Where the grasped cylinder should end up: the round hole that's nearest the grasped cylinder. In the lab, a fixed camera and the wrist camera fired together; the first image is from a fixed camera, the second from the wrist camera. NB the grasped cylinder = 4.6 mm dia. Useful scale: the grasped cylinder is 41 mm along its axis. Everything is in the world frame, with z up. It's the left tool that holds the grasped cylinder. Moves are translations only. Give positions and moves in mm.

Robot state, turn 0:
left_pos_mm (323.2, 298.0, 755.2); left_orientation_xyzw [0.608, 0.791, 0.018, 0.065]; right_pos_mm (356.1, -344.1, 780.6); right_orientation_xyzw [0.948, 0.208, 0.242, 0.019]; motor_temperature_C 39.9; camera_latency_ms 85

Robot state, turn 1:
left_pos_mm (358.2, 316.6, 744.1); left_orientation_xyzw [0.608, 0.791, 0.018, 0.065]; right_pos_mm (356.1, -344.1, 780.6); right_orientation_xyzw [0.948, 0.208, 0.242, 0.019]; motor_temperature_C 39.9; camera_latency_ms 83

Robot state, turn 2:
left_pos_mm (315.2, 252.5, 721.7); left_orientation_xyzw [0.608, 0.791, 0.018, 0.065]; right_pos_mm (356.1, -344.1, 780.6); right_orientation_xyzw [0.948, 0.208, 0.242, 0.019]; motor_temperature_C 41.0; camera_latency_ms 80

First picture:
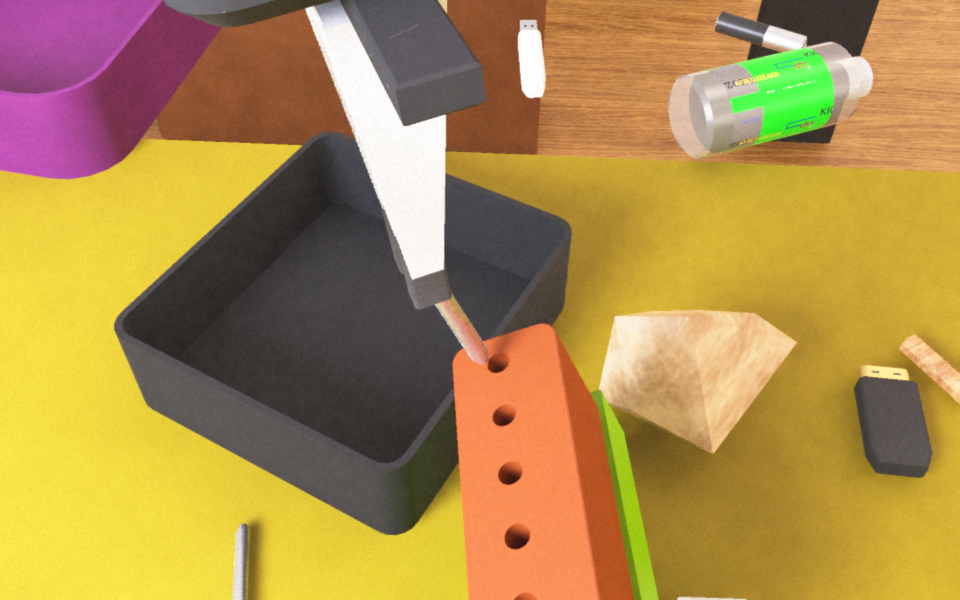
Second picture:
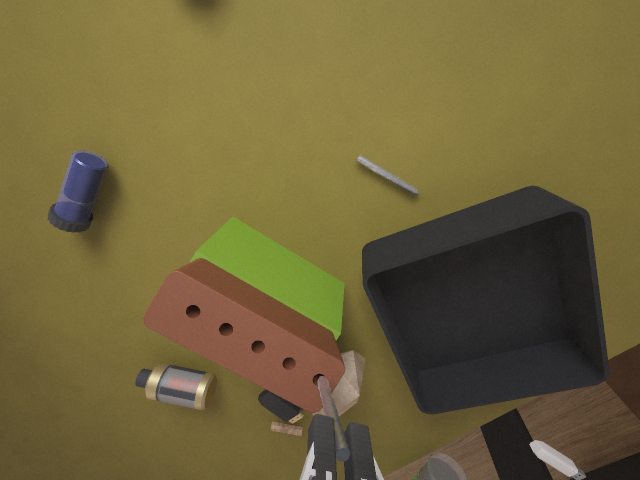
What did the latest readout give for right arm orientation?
[0.948, 0.208, 0.242, 0.019]
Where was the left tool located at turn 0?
(323.2, 298.0, 755.2)
